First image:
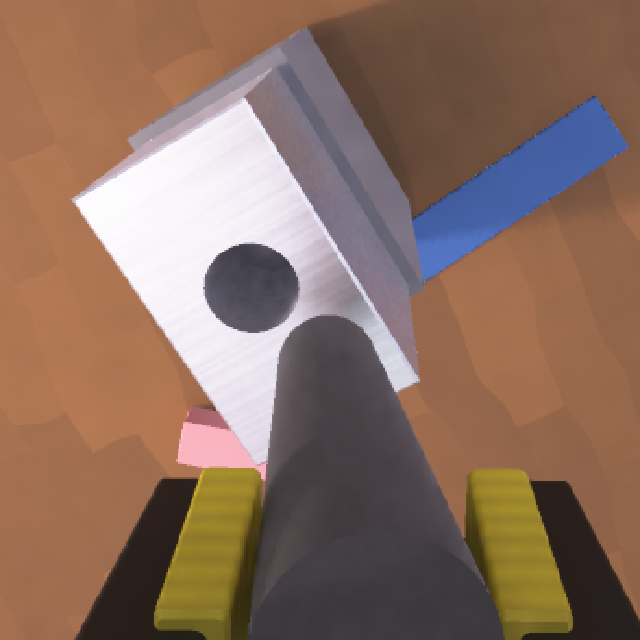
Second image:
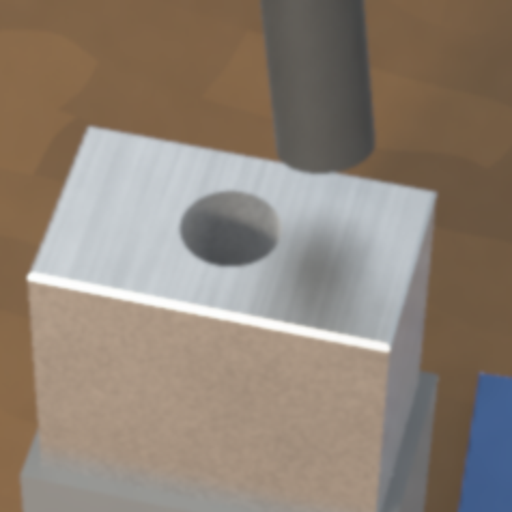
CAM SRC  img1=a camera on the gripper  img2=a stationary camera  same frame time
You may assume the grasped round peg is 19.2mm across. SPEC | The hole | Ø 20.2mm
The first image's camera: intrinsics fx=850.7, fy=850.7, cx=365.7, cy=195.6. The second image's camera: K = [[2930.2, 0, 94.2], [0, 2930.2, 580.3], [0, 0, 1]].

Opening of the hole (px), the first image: [251, 288]
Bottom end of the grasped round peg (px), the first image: [327, 364]
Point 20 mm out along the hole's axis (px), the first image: [237, 326]
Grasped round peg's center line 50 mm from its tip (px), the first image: [340, 442]
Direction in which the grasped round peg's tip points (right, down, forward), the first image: [-0.08, -0.01, 1.00]
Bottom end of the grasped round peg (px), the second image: [325, 145]
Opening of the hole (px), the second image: [230, 228]
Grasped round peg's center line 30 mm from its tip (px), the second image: [313, 10]
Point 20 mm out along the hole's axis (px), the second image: [231, 158]
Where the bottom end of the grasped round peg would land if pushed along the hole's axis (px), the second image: [322, 207]
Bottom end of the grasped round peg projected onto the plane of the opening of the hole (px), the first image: [331, 328]
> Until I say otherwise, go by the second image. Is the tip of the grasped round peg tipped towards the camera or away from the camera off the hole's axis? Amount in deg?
Towards, 13°
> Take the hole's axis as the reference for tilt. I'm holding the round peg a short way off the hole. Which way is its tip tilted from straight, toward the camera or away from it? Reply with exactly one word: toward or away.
toward
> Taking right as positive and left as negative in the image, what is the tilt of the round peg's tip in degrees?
7°
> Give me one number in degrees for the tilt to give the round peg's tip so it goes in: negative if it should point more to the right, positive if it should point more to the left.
+7°
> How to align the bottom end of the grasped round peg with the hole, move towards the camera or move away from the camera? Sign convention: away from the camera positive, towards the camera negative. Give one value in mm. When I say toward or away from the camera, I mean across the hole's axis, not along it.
-6.2
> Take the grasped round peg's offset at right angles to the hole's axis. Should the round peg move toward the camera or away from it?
toward
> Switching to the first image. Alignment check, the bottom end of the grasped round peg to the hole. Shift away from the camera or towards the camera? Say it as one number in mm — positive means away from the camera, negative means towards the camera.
-4.9
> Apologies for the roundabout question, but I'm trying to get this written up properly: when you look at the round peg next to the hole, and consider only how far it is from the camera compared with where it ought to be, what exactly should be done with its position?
Move it closer to the camera
